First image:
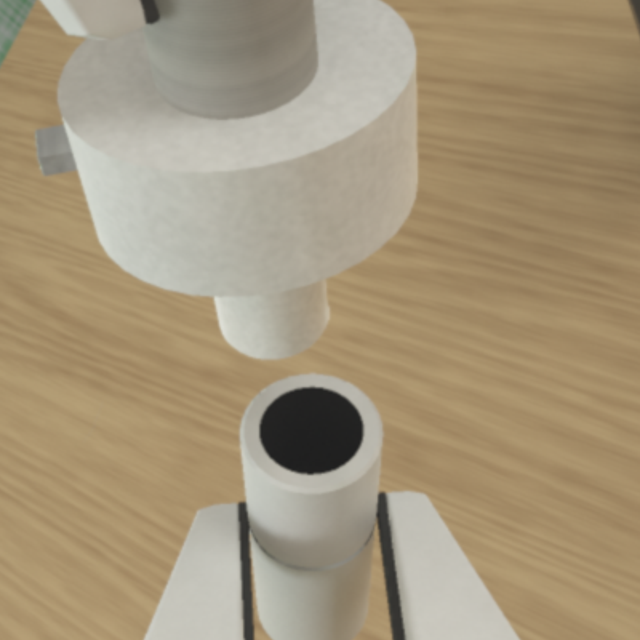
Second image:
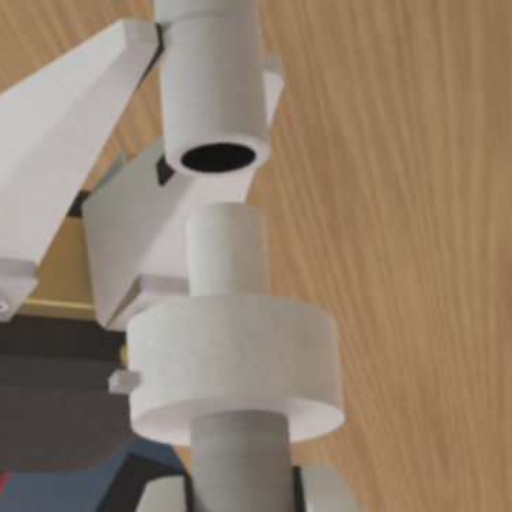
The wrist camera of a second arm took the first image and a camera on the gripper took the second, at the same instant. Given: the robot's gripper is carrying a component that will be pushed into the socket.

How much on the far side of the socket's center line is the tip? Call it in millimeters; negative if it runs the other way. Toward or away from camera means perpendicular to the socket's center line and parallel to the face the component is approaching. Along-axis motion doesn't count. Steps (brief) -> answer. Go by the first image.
The first image: tip at (274,320), socket at (311,429)
The second image: tip at (225,219), socket at (218,158)
Let g be the gap along the axis, d the offset away from the first image's camera, and s the offset to the right in the first image
s ≈ -3.2 mm
In the first image it looks 10.3 mm out along the axis: 0.55 g + 0.84 d + 0.02 s = 10.3
In the second image it looks 7.6 mm out along the axis: 0.92 g - 0.32 d + 0.22 s = 7.6
Solving: g = 10.8 mm, d = 5.2 mm
Answer: 5.2
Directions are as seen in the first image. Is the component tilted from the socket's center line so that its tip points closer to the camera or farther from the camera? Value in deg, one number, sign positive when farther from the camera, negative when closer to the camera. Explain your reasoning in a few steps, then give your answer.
If it were straight, the component would be seen about 38° from end-on
It's seen about 44° from end-on
Its tail end leans 44 - 38 = 6° farther from the camera, so its tip points closer to the camera
Answer: -6
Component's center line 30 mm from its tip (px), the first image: (231,39)
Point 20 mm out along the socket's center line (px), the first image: (310,301)
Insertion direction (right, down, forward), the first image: [0.00, 0.49, 0.87]
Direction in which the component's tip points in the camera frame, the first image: [0.08, 0.56, 0.82]
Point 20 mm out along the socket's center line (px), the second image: (229,301)
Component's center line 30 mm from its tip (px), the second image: (240,441)
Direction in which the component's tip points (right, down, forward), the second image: [-0.07, -0.98, 0.19]
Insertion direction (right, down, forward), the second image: [-0.08, -0.99, 0.08]
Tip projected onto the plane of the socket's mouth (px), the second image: (219,139)
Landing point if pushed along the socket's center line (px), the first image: (278,387)
